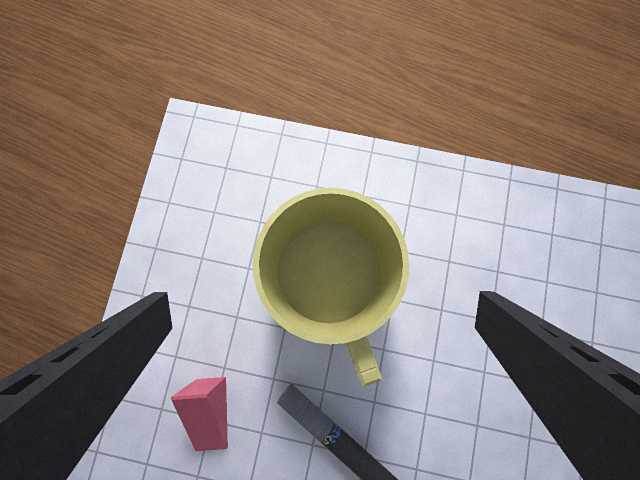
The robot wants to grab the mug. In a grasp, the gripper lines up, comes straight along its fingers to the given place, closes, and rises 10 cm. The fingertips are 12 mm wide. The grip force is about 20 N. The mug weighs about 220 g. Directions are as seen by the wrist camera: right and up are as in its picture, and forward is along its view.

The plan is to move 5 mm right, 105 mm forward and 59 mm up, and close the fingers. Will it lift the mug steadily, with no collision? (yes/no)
no

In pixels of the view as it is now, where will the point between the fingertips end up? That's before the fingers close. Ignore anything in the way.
(330, 177)

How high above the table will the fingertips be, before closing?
65 mm

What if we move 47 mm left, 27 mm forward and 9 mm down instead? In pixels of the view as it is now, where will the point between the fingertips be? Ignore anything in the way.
(197, 317)

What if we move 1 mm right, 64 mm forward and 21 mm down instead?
(324, 324)

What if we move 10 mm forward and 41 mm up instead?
(322, 176)

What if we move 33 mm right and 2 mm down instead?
(437, 315)
